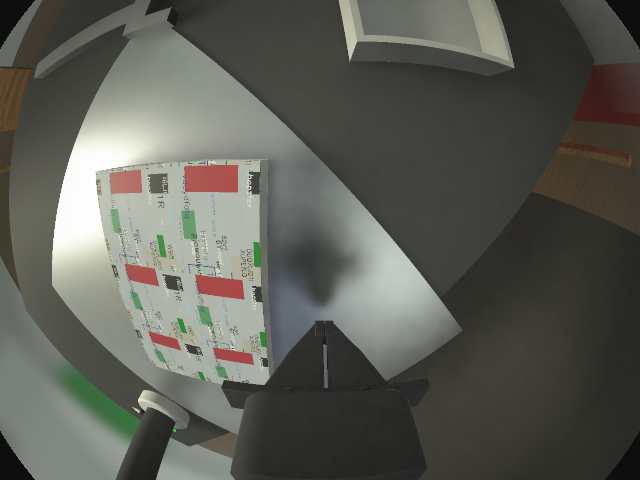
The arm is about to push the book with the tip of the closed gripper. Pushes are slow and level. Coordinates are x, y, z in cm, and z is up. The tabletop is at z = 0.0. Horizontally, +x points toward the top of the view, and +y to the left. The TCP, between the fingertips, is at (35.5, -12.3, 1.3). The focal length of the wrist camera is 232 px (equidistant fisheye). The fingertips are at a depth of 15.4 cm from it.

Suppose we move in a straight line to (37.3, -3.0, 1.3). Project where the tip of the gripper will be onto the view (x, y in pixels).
(194, 299)

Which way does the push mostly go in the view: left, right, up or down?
left

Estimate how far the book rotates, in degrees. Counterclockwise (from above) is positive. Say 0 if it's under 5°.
0

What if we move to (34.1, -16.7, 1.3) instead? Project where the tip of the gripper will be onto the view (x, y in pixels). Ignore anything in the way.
(382, 336)

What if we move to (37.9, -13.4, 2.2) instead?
(342, 305)
